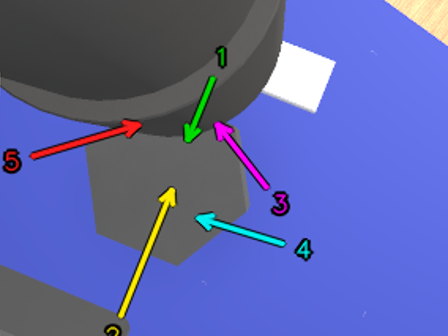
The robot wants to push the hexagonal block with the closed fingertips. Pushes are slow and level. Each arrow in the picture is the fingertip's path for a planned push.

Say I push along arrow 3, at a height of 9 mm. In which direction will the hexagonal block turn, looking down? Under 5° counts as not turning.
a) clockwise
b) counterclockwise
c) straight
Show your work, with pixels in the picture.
The push goes from (266, 187) to (217, 124).
In the picture, it goes mostly up.
The center of mass is at (173, 177).
The push's line passes right of the center of mass.
Pushing up, right of the center of mass, turns it counterclockwise.
Answer: b
